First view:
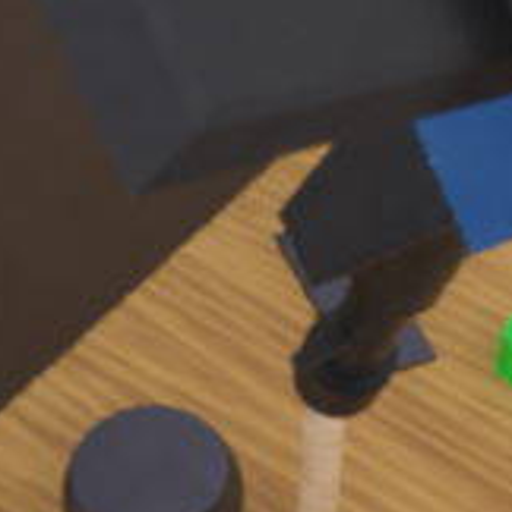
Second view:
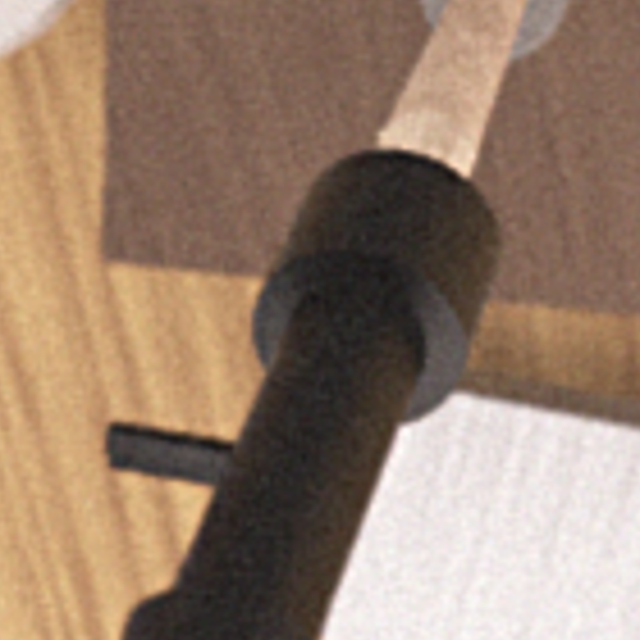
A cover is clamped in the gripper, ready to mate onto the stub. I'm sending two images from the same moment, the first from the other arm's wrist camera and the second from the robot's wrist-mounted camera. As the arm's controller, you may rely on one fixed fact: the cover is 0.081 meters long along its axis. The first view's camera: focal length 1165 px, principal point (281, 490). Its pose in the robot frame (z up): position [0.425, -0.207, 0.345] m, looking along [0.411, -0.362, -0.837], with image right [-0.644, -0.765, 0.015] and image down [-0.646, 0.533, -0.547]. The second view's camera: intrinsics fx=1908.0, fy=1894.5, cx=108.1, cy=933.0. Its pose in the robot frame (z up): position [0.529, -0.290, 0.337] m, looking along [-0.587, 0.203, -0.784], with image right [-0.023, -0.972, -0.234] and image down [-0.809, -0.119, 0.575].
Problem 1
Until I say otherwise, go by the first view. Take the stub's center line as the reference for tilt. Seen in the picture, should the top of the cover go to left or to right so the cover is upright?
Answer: left

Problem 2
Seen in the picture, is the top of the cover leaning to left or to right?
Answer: right
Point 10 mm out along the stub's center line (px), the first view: (328, 365)
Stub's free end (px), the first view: (325, 409)

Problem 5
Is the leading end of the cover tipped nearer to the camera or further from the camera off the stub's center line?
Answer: Further
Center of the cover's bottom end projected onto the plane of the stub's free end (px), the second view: (416, 196)
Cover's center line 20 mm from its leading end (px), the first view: (367, 322)
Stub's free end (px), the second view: (420, 166)
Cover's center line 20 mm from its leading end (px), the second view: (306, 464)
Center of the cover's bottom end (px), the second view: (398, 239)
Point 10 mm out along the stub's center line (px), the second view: (402, 210)
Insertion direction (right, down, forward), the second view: [0.23, -0.58, 0.78]
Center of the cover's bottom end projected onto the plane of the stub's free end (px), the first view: (333, 417)
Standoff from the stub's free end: 9.6 mm

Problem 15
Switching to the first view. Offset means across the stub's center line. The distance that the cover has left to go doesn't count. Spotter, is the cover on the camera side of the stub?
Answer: Yes

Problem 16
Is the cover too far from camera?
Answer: No
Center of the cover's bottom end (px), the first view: (336, 376)
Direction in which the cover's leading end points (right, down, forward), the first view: [-0.14, 0.23, 0.96]
